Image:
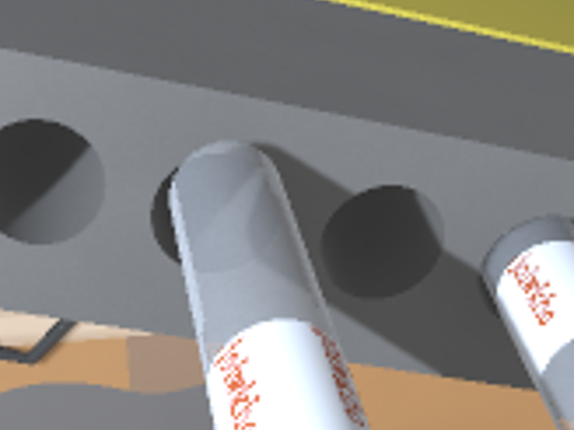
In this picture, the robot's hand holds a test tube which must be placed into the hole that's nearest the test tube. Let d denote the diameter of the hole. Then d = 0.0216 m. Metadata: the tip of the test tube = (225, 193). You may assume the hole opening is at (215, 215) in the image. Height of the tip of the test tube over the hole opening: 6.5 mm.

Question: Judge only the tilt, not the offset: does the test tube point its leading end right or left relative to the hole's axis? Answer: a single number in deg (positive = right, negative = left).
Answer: -1

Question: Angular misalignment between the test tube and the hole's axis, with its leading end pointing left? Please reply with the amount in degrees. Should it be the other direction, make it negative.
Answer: 1

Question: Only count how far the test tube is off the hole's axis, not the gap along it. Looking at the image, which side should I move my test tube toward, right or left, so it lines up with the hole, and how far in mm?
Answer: Left, 2.2 mm

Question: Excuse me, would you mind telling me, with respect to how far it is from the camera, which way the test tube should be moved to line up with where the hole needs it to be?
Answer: Farther from the camera

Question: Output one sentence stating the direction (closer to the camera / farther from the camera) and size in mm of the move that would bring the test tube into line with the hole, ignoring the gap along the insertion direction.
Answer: Move it 6.8 mm farther from the camera.

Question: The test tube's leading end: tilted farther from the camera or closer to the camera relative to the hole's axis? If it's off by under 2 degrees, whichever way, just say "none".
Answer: none
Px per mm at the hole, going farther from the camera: 5.5
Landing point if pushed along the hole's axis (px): (220, 174)
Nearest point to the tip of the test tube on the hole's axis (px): (219, 234)
